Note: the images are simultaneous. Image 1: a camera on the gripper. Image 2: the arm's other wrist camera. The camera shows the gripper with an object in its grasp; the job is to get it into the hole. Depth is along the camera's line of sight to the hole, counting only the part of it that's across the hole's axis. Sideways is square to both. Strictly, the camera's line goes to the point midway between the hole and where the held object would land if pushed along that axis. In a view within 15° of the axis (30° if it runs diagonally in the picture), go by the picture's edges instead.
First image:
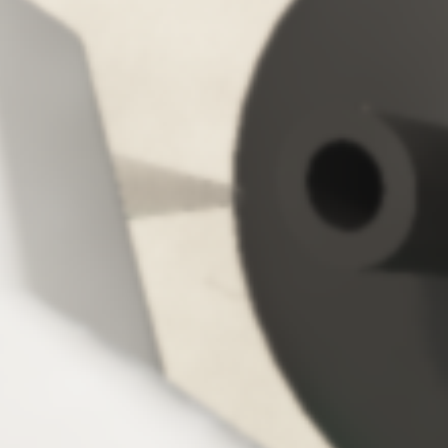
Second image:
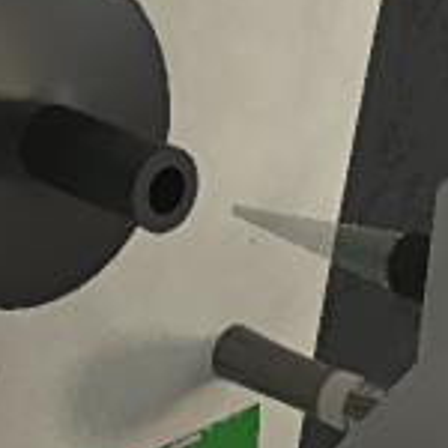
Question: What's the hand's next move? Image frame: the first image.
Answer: Move the object 2.0 mm up in the image and 1.5 mm closer to the camera. Then push it straight in.
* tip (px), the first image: (236, 196)
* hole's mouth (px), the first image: (344, 184)
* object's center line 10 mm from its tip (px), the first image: (163, 190)
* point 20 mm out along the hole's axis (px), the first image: (219, 166)
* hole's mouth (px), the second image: (167, 190)
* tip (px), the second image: (235, 209)
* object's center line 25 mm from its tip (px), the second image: (390, 258)
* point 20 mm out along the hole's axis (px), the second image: (272, 230)
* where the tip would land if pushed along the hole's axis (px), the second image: (158, 180)
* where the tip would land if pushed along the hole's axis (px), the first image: (327, 208)
